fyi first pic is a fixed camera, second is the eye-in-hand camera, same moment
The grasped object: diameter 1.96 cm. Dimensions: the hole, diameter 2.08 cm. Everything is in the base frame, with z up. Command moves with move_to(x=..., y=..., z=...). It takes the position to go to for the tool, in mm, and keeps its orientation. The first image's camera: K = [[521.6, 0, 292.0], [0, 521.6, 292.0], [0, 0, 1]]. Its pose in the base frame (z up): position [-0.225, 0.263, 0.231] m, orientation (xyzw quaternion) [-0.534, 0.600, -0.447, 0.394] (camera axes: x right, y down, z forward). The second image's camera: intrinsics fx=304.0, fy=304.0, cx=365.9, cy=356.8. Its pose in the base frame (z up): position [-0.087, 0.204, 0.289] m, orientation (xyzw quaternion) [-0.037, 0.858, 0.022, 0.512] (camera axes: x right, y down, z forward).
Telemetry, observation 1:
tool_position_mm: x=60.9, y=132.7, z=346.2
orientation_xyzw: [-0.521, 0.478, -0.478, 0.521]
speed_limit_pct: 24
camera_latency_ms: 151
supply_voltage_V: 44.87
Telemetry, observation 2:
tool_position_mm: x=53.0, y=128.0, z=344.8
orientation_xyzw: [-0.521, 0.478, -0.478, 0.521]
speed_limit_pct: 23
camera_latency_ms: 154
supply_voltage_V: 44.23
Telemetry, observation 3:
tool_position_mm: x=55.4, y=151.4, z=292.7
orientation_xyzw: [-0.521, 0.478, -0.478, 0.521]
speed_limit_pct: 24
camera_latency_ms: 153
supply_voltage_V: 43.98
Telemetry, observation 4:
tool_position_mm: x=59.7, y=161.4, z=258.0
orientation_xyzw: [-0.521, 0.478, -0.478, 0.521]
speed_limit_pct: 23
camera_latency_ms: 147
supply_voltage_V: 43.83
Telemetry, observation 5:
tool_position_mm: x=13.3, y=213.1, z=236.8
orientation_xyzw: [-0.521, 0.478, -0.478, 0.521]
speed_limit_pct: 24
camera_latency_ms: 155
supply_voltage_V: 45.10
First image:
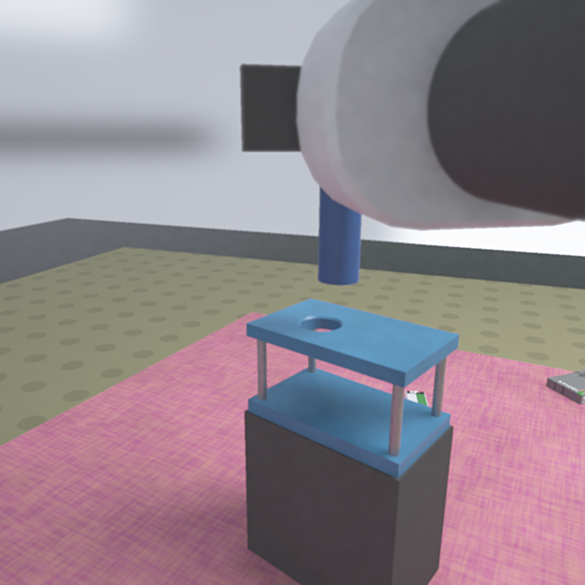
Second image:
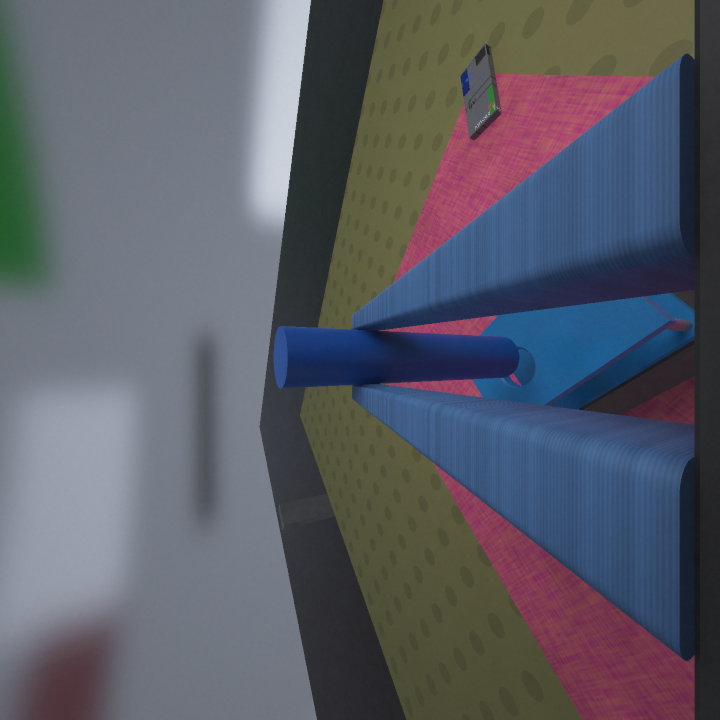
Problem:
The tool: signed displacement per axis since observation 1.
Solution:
x=-47.6, y=80.4, z=-109.4
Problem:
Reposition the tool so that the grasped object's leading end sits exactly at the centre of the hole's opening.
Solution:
move_to(x=22.9, y=219.5, z=211.6)
